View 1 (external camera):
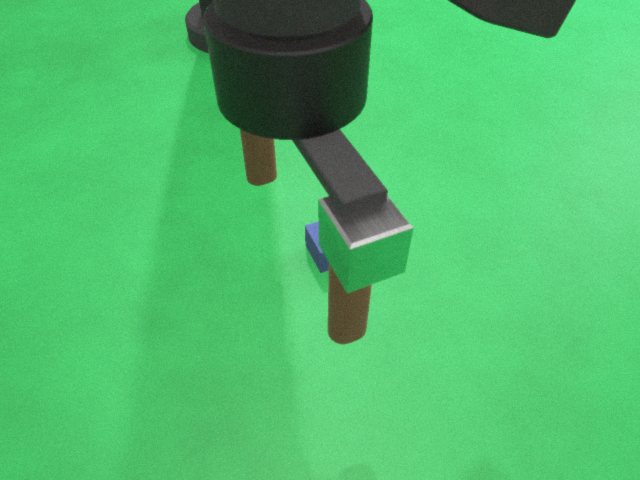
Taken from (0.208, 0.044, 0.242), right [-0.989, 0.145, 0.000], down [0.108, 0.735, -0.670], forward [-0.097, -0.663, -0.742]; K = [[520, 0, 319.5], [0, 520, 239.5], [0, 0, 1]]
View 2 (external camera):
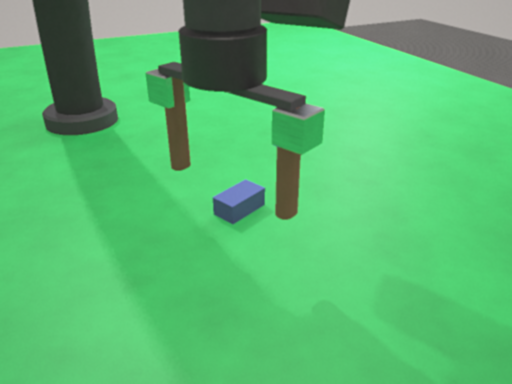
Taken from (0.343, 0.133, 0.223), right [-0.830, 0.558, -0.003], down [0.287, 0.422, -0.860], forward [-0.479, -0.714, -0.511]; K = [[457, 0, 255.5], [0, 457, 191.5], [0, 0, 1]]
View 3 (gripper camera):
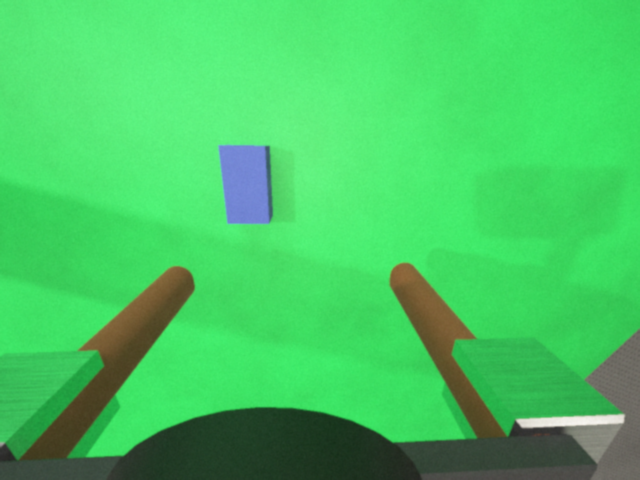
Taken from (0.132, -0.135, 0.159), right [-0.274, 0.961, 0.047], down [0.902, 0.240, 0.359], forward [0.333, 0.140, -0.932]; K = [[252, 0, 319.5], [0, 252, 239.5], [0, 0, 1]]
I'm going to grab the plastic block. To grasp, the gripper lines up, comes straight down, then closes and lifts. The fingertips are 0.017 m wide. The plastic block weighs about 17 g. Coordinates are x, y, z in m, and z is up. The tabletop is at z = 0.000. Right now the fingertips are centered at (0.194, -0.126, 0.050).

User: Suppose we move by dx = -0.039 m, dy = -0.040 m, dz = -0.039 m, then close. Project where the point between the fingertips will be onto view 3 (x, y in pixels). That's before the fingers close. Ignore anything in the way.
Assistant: (245, 169)

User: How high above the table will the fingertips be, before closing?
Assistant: 0.010 m

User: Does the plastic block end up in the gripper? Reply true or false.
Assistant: true
